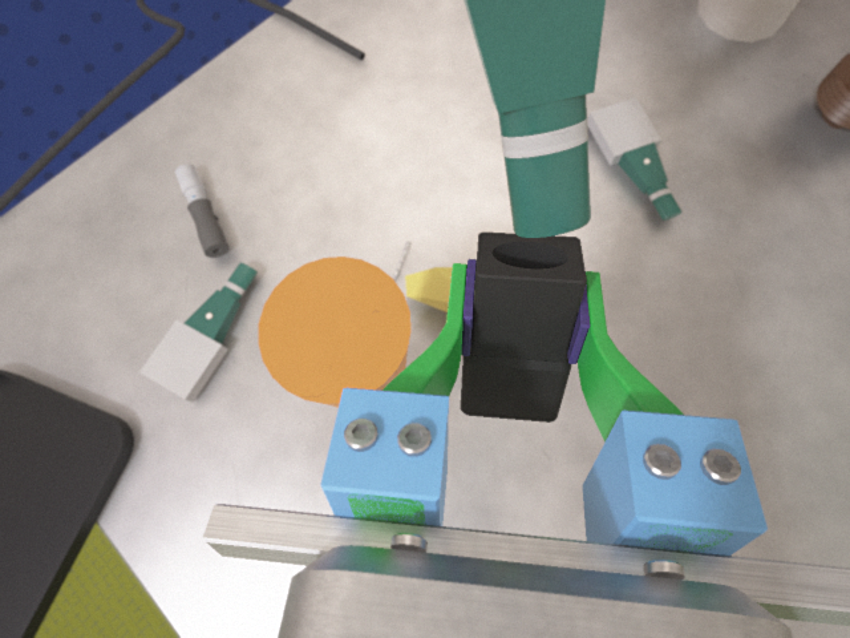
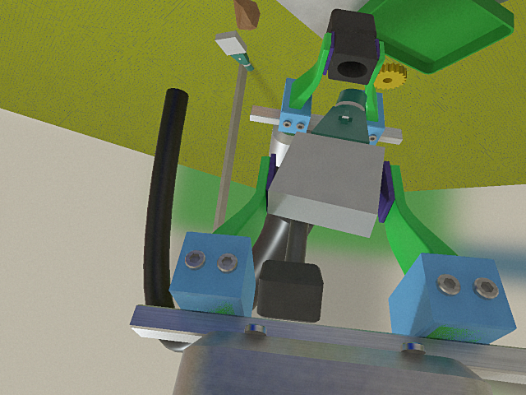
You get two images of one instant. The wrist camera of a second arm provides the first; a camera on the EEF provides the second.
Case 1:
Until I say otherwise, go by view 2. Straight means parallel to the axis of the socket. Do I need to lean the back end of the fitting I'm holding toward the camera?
No.

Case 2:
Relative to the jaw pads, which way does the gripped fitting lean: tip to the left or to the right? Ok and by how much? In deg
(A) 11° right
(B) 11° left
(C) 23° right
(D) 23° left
A

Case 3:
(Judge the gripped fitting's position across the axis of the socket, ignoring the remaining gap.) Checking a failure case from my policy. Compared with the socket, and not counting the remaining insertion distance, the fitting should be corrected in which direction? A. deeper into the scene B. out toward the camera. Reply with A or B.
B

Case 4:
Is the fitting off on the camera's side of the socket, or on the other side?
the other side

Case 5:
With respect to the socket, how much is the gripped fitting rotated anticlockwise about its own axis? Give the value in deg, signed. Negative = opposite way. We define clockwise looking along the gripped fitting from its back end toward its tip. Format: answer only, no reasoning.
8

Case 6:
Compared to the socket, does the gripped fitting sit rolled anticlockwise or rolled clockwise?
anticlockwise

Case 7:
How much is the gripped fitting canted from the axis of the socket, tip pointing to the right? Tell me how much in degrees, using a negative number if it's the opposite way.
9
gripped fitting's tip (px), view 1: [552, 226]
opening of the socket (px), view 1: [530, 254]
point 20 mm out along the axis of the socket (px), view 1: [544, 161]
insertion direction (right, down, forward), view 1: [0.01, 0.71, 0.71]
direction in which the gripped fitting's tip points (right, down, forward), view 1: [0.21, 0.80, 0.56]
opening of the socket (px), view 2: [352, 69]
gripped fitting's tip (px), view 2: [353, 95]
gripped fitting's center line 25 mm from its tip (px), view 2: [346, 120]
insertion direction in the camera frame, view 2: [0.12, -0.79, 0.61]
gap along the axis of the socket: 11.3 mm
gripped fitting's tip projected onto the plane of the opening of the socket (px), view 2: [352, 81]
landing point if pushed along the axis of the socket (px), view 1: [542, 276]

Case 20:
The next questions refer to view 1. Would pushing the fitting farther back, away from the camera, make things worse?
No

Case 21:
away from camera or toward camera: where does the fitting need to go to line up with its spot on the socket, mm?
away from camera, 6.1 mm
